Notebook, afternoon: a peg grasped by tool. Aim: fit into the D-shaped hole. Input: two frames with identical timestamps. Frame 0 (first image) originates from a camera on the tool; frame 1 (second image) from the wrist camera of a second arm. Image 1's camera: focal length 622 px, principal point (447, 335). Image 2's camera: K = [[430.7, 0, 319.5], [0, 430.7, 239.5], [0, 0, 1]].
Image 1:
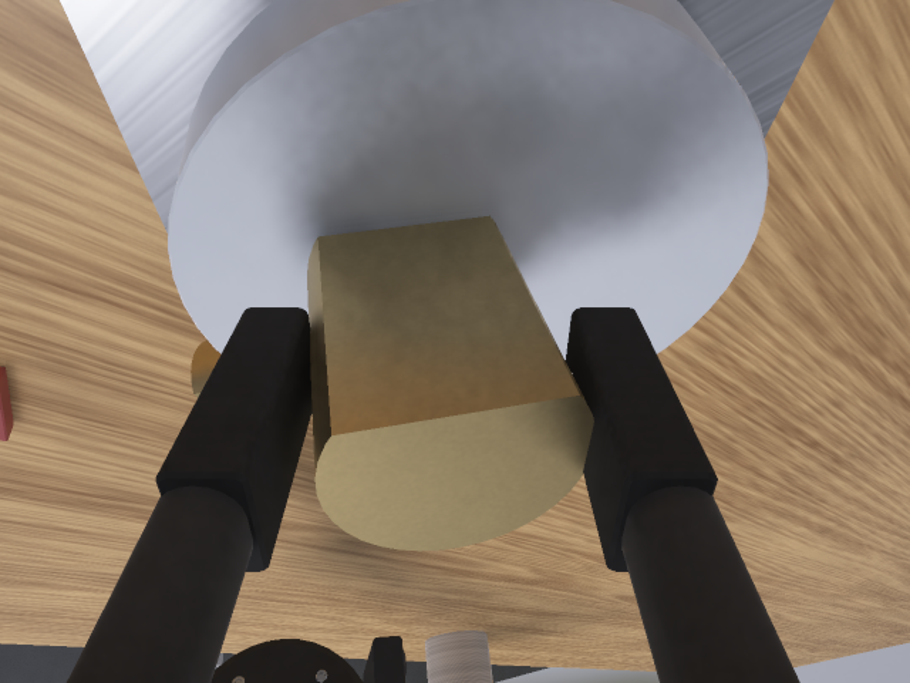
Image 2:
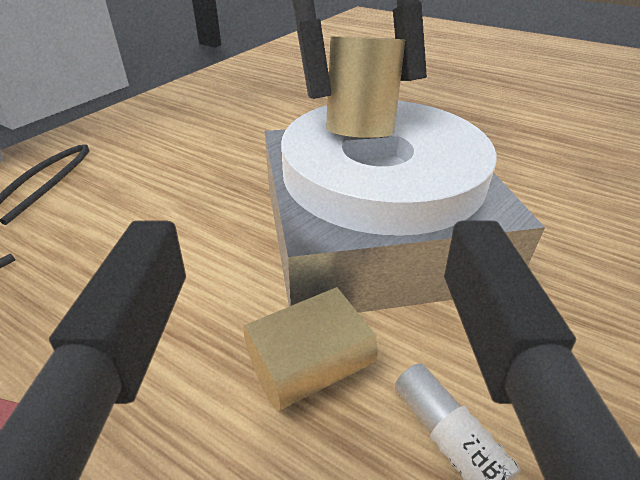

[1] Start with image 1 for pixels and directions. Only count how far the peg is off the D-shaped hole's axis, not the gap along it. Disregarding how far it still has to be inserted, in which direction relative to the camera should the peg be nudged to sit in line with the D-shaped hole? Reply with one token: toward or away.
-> away
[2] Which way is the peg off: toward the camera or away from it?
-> Toward the camera, 14.9 mm.
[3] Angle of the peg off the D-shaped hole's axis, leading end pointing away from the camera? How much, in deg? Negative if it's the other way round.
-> 13
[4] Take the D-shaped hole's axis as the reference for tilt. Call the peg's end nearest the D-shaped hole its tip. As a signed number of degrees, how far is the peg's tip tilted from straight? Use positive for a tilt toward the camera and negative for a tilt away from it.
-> -13°
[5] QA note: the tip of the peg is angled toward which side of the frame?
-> Left
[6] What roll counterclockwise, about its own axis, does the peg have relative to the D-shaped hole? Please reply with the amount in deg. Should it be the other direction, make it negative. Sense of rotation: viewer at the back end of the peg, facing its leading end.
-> 1
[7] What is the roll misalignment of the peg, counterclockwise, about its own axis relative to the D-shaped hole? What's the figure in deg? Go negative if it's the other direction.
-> 1
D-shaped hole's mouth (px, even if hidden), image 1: (438, 310)
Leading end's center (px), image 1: (409, 276)
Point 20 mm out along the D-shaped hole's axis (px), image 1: (450, 395)
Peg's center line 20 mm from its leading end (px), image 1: (428, 349)
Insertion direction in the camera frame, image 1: [-0.11, -0.80, 0.60]
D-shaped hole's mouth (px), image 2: (377, 148)
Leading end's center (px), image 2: (359, 129)
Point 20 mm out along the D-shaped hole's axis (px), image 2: (381, 109)
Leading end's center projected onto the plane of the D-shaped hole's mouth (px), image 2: (359, 135)
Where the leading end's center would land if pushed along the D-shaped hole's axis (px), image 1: (408, 261)
